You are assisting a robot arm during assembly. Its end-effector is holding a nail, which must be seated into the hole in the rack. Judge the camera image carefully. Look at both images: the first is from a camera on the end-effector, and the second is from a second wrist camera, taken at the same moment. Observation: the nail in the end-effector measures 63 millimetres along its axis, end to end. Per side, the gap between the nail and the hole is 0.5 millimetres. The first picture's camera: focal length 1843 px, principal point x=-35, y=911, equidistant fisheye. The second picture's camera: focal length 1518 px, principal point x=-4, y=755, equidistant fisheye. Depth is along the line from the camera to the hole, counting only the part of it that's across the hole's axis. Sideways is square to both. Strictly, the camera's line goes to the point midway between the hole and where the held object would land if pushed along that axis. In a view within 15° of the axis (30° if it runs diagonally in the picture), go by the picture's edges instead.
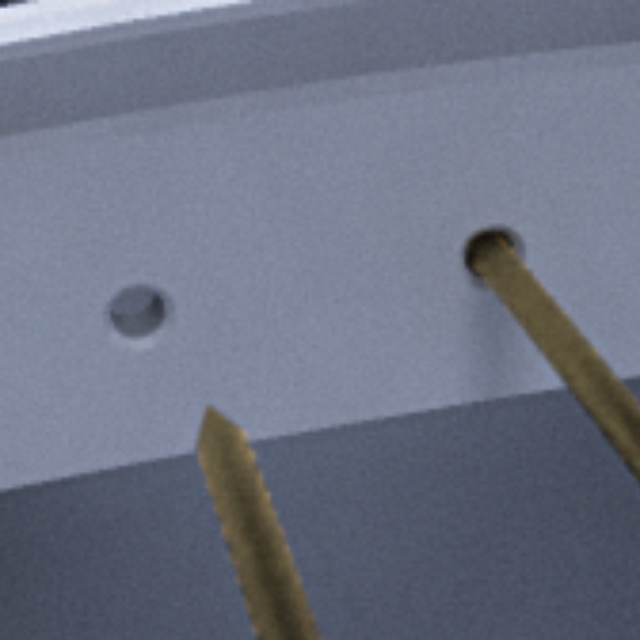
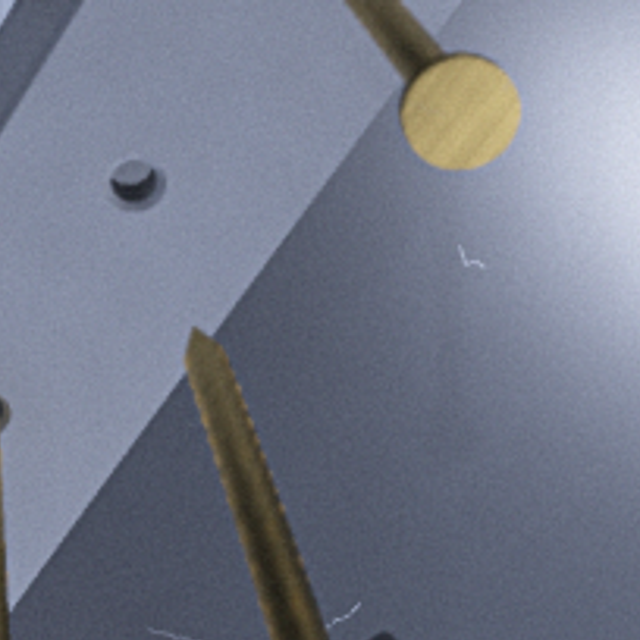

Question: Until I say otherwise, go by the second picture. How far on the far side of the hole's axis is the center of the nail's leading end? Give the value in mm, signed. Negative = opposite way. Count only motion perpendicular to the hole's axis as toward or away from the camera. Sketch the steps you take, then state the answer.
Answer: The second picture: tip at x=194, y=328, hole at x=134, y=184
The first picture: tip at x=209, y=408, hole at x=139, y=317
Let g be the gap along the axis, d the offset away from the second picture's camera, and s the offset to the right in the second picture
s ≈ 1.6 mm
In the second picture it looks 11.5 mm out along the axis: 0.41 g + 0.91 d - 0.01 s = 11.5
In the first picture it looks 6.8 mm out along the axis: 0.46 g - 0.49 d - 0.74 s = 6.8
Solving: g = 20.8 mm, d = 3.3 mm
=> +3.3
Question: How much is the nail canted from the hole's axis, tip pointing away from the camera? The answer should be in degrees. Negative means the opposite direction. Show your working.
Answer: If it were straight, the nail would be seen about 30° from end-on
It's seen about 29° from end-on
Its back end leans 30 - 29 = 1° closer to the camera, so its tip points farther from the camera
=> +1
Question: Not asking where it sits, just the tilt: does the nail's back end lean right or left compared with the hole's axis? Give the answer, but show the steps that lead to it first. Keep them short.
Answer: Tip at x=194, y=328
30 mm back along its center line: x=277, y=569
If it were straight, that would be at x=260, y=581
The difference has a component of 19.1 px right
At about 17.13 px/mm, that's 19.1 / 17.13 = 1.1 mm
Its back end leans asin(1.1 / 30) = 2° that way, so its tip points left
=> right
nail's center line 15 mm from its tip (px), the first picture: x=254, y=536
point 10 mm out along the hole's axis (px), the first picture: x=165, y=380
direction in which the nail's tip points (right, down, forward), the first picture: [-0.06, -0.69, 0.72]
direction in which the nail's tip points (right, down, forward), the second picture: [-0.06, -0.69, 0.72]
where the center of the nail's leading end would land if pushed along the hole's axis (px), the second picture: x=161, y=212
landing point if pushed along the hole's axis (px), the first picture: x=148, y=272
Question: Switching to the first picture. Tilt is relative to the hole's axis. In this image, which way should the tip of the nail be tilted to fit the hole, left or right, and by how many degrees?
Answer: Left, 2 degrees
